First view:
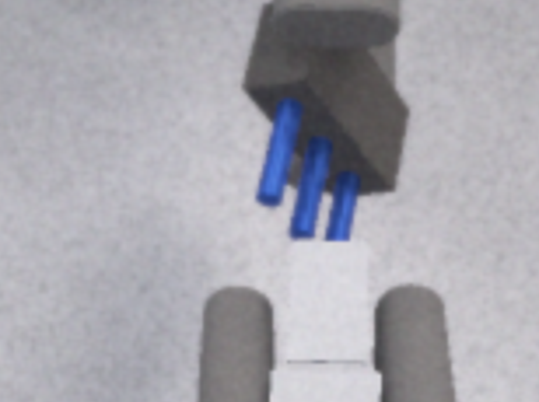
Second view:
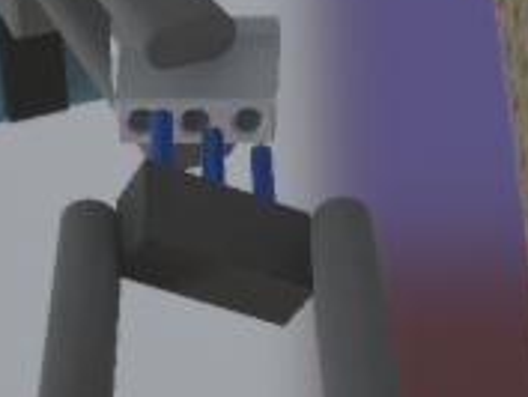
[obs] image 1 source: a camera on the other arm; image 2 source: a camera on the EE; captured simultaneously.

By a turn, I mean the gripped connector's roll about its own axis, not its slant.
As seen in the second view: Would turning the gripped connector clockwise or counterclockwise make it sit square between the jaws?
counterclockwise
